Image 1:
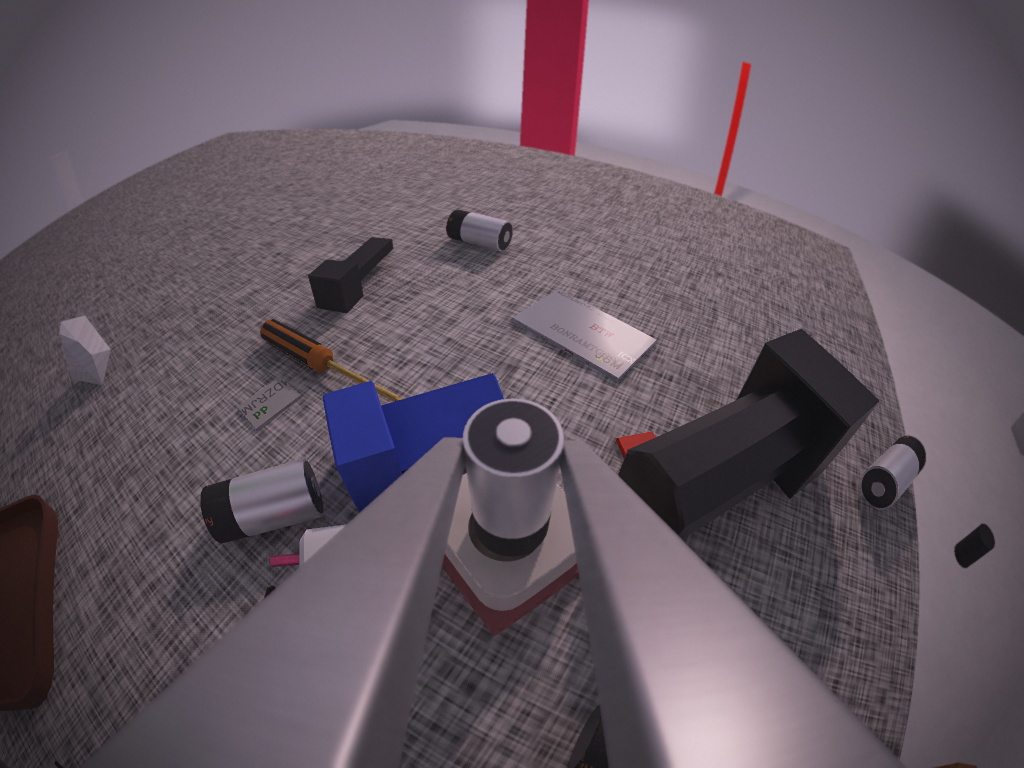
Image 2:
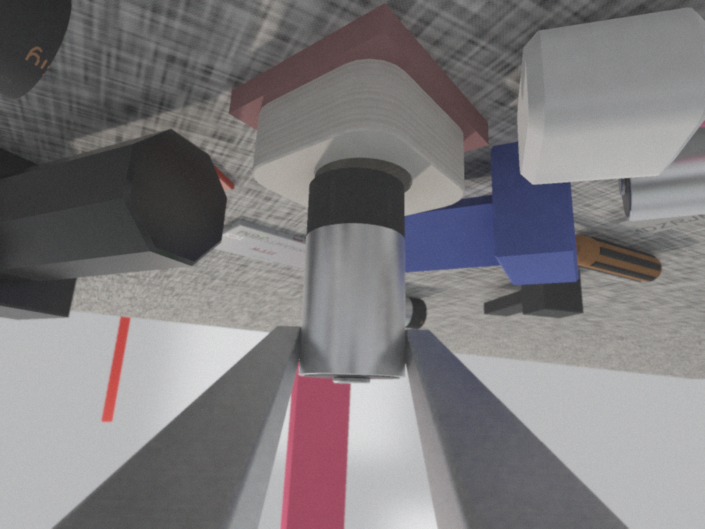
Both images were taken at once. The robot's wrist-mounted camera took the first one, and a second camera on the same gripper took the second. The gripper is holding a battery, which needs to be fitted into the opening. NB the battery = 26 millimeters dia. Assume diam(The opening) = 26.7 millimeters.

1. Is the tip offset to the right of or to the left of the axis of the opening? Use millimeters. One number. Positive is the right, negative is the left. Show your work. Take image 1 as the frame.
Tip at (511, 523), opening at (506, 526)
Gap along the axis ≈ 1.9 mm
Pushed straight in, it lands at (511, 525)
Its miss has a component of 4.9 px to the right
Scale that way ≈ 2.85 px/mm
Offset = 4.9 / 2.85 = 1.7 mm
Answer: 1.7

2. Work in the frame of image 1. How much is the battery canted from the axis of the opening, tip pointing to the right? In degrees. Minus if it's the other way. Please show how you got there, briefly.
Tip at (511, 523)
50 mm back along its center line: (513, 434)
If it were straight, that would be at (517, 434)
The difference has a component of 4.3 px to the left
At about 3.91 px/mm, that's 4.3 / 3.91 = 1.1 mm
Its back end leans asin(1.1 / 50) = 1° that way, so its tip points to the right
Answer: 1

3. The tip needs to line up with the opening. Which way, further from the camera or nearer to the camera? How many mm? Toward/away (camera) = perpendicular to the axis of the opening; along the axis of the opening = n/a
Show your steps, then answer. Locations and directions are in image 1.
Image 1: tip at (511, 523), opening at (506, 526)
Image 2: tip at (356, 188), opening at (363, 181)
Let g be the gap along the axis, d the offset away from image 1's camera, and s the offset to the right in image 1
s ≈ 1.7 mm
In image 1 it looks 1.4 mm out along the axis: 0.44 g + 0.9 d - 0.01 s = 1.4
In image 2 it looks 2.0 mm out along the axis: 0.9 g + 0.43 d - 0.02 s = 2.0
Solving: g = 2.0 mm, d = 0.6 mm
Answer: nearer, 0.6 mm
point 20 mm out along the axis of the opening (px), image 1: (507, 498)
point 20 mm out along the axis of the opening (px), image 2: (360, 251)
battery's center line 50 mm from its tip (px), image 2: (351, 377)
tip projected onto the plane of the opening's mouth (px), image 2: (357, 182)
